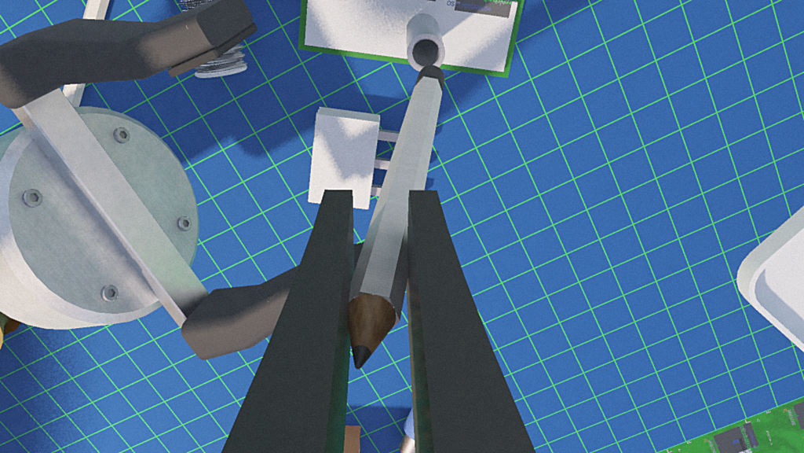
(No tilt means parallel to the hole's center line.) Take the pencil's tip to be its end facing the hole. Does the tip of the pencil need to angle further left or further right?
Further left
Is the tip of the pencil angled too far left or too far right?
Too far right
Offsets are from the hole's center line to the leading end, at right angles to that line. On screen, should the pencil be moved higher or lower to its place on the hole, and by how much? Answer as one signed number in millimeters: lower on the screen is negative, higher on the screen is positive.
-3 mm
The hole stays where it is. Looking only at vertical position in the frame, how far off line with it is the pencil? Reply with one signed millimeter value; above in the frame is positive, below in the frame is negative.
+3 mm
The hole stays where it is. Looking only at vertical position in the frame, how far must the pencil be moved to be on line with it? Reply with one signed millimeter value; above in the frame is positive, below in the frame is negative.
-3 mm
